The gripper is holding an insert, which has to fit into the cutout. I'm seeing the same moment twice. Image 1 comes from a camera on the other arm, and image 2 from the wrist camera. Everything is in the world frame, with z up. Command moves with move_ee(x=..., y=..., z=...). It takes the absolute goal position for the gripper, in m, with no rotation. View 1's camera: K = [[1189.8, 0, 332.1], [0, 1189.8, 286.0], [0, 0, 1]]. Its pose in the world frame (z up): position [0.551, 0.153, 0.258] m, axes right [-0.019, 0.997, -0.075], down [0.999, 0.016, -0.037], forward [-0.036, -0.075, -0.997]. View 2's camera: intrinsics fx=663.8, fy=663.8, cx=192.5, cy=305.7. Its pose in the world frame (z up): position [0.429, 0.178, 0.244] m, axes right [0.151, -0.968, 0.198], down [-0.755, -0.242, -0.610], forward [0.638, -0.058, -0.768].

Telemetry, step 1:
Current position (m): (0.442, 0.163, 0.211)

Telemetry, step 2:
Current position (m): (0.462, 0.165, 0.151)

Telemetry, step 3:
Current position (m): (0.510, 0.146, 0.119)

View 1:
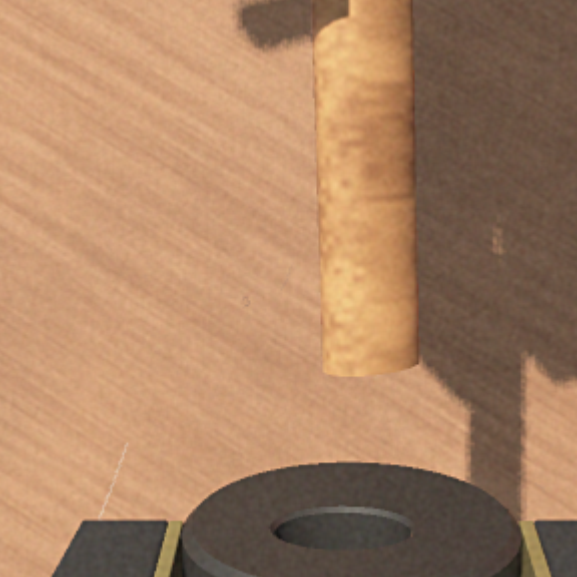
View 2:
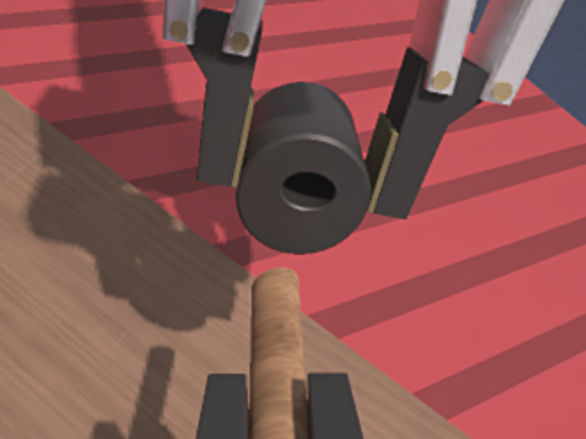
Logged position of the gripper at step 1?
(0.442, 0.163, 0.211)

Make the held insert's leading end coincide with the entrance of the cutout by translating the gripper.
move_ee(x=0.527, y=0.144, z=0.140)

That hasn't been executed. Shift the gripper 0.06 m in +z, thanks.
move_ee(x=0.510, y=0.146, z=0.179)
